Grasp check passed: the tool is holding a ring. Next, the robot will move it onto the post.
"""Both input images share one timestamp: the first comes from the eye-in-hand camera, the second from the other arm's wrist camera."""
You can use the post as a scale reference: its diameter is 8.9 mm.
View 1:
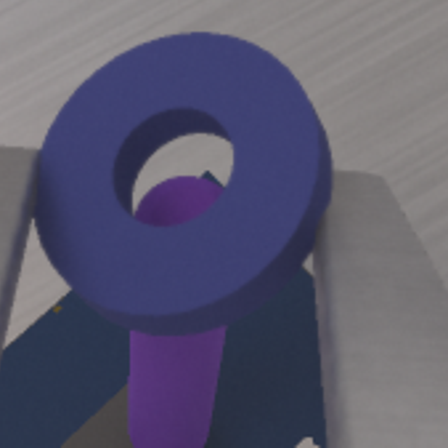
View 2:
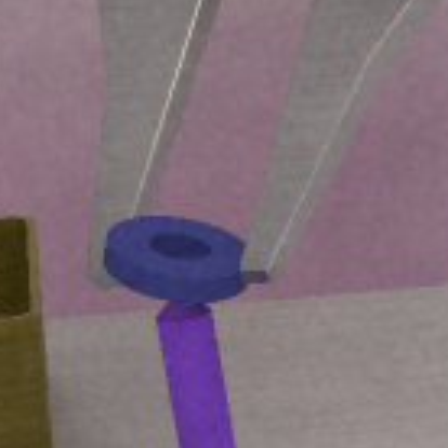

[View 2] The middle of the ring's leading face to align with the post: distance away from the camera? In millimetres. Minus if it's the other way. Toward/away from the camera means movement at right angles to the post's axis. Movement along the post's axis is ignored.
0.1
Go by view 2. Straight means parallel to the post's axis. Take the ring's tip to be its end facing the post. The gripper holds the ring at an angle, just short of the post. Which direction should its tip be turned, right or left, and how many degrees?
Right, 17.6 degrees
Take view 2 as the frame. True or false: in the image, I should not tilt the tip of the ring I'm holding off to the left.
True
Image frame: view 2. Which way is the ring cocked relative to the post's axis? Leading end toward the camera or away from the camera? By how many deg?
Away, 11.7°
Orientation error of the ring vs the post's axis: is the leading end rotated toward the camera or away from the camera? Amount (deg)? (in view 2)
Away, 11.7°
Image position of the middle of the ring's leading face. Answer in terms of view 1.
[190, 190]
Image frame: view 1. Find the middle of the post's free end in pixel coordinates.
[188, 219]
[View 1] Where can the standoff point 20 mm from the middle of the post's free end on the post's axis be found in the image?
[198, 107]
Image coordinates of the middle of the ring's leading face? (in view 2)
[175, 271]
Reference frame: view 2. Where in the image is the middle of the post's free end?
[181, 304]
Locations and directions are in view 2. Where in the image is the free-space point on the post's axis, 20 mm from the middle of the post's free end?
[160, 182]
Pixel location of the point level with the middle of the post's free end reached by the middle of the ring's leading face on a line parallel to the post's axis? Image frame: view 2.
[181, 304]
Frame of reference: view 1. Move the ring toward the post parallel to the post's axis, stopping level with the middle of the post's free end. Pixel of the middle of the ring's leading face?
[188, 218]
